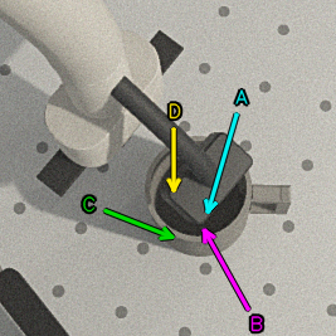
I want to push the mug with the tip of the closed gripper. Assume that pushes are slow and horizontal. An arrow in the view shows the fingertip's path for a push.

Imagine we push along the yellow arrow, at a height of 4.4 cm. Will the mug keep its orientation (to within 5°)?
No

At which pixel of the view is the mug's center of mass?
(208, 200)

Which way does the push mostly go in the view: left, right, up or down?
down

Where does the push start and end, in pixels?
From (173, 129) to (173, 190)
